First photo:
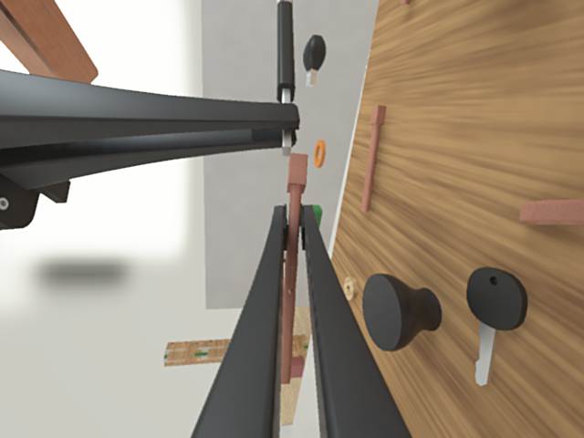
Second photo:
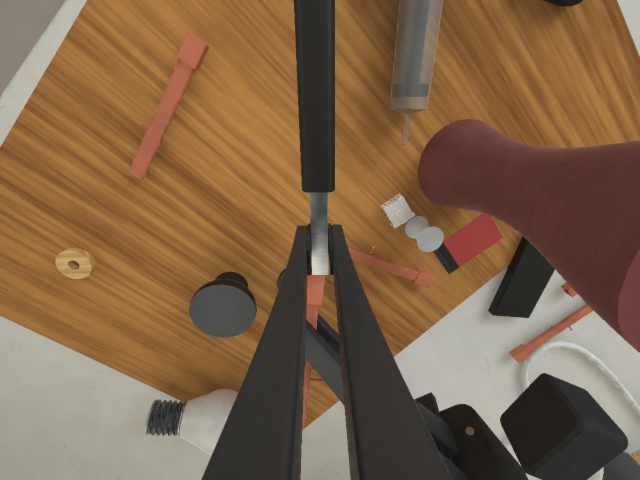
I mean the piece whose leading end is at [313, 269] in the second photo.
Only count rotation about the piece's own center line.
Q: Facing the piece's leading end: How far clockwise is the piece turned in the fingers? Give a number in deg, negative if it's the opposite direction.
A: -5
